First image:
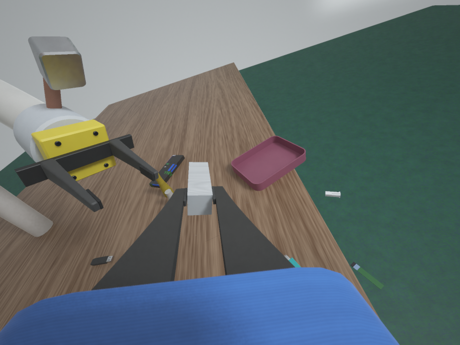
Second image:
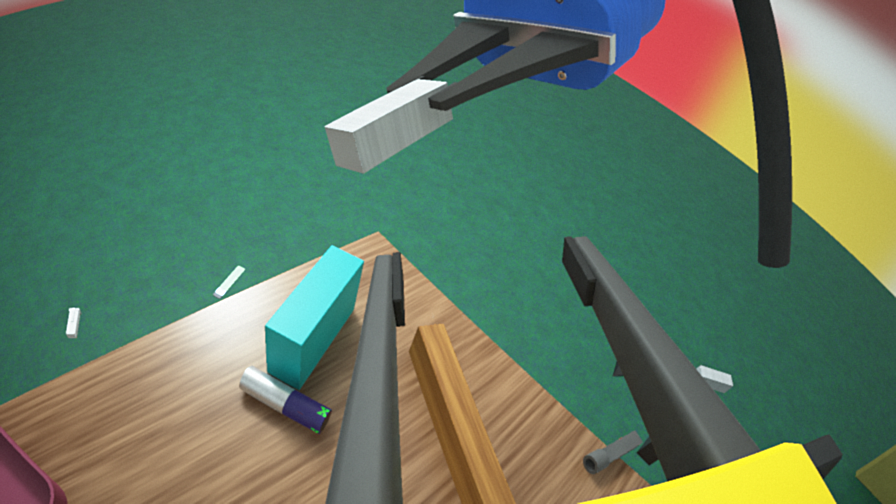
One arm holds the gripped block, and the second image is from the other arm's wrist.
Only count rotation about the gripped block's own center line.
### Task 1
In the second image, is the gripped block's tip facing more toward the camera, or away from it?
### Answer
Toward
